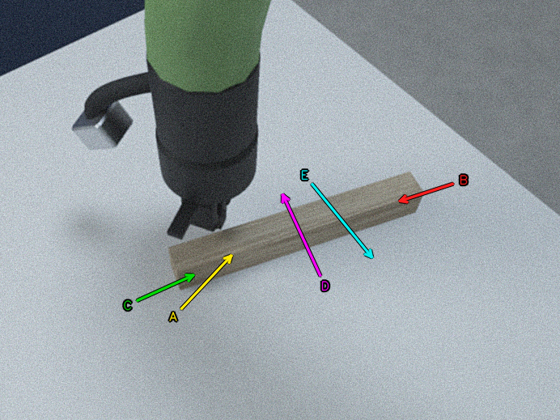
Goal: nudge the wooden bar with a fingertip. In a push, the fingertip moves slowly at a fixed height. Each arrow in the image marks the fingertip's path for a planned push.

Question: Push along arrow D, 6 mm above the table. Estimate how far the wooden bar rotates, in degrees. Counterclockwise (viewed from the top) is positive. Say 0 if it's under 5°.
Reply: 37
